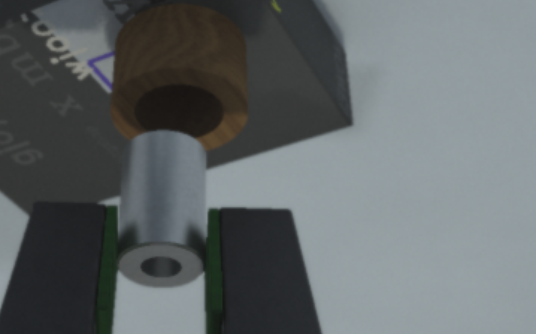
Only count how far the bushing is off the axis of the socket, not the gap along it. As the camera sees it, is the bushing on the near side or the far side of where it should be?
the far side
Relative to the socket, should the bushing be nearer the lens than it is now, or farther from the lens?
Nearer
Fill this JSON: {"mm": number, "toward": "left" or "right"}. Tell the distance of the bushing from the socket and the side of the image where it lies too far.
{"mm": 1.8, "toward": "left"}
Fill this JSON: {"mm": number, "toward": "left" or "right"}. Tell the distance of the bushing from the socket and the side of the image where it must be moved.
{"mm": 1.8, "toward": "right"}
